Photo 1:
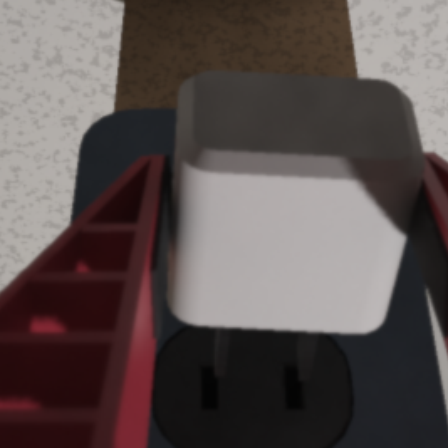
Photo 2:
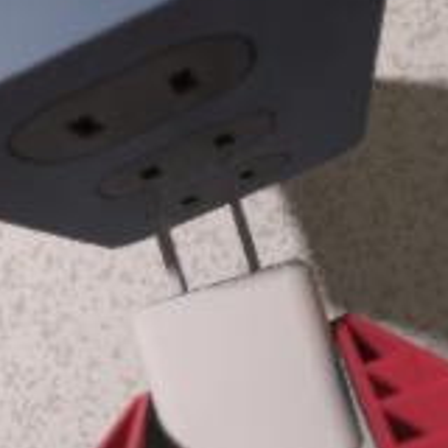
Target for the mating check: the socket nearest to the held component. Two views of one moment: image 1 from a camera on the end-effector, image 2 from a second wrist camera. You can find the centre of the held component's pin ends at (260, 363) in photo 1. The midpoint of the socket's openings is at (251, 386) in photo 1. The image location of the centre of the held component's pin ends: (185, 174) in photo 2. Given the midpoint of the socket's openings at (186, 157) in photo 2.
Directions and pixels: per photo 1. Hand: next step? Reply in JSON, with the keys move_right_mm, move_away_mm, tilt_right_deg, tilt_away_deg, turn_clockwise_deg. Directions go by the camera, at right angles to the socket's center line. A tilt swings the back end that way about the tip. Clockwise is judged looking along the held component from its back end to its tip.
{"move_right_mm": -1.4, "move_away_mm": -2.9, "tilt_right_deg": -5, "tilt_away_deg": -5, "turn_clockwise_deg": 0}

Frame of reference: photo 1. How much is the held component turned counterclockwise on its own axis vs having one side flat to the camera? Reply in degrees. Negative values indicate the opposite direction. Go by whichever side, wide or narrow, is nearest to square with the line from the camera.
9
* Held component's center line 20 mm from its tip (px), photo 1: (274, 275)
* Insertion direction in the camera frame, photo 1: [0.05, 0.71, 0.70]
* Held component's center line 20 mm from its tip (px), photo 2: (221, 292)
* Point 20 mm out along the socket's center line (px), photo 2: (233, 274)
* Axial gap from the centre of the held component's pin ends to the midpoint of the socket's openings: 1.9 mm
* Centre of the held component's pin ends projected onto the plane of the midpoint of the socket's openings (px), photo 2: (181, 164)
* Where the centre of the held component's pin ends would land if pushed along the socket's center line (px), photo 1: (260, 369)

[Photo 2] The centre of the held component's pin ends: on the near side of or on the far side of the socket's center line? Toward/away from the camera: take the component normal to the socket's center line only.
Far side

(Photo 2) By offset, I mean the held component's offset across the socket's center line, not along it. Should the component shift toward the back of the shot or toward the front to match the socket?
Toward the front
